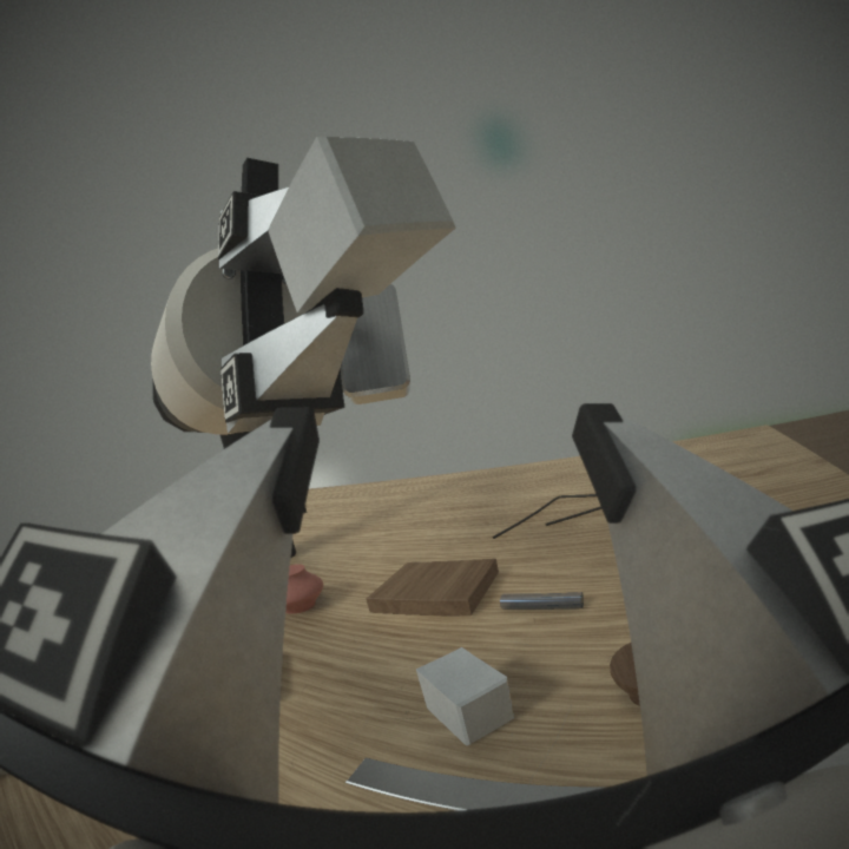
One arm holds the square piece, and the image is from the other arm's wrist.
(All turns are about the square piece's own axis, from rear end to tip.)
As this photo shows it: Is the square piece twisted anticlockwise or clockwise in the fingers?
Anticlockwise
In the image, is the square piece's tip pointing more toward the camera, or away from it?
Toward
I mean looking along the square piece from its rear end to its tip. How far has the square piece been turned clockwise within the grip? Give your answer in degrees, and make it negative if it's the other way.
+15
